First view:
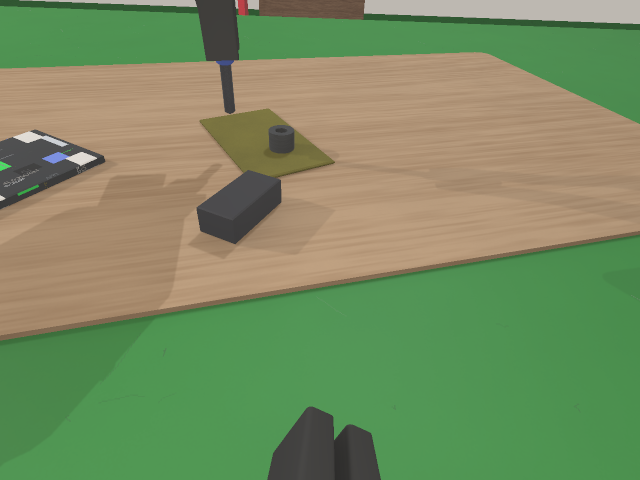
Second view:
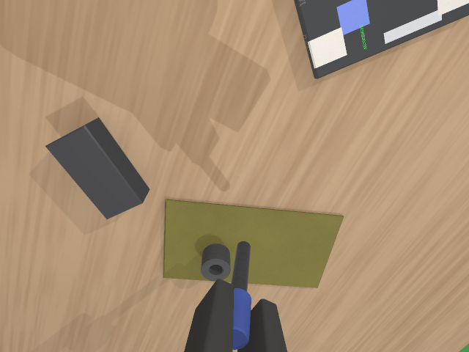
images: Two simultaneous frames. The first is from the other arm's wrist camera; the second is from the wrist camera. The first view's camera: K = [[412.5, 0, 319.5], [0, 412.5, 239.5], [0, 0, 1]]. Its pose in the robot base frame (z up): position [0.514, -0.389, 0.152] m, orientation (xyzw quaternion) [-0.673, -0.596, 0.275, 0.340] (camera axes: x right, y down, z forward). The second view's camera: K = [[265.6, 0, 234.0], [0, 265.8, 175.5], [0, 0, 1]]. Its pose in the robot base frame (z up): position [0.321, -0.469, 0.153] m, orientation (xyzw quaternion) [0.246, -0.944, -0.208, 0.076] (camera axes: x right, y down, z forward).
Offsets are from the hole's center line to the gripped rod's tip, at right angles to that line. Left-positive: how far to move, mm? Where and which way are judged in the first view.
-30 mm
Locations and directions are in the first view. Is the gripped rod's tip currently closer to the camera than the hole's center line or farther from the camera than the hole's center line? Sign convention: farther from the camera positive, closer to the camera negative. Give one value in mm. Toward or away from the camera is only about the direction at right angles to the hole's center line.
-1
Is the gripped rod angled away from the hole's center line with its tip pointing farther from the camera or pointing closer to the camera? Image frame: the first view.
Farther
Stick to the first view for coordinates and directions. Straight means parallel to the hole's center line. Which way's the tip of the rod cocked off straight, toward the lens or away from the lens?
Away
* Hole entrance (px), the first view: (281, 130)
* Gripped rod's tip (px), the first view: (230, 111)
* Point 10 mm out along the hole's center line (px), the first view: (281, 114)
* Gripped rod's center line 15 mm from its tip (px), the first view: (227, 87)
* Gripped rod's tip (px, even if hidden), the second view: (243, 245)
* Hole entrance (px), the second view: (215, 270)
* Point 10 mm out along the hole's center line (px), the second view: (215, 285)
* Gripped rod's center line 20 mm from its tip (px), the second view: (240, 278)
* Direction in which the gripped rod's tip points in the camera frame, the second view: [0.11, -0.36, 0.93]
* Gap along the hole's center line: 12 mm
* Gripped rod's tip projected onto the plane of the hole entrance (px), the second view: (242, 228)
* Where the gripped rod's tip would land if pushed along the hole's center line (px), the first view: (232, 132)
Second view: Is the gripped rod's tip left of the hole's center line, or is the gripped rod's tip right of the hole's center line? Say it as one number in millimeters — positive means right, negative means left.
+14
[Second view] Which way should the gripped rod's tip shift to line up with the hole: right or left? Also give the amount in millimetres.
14 mm left
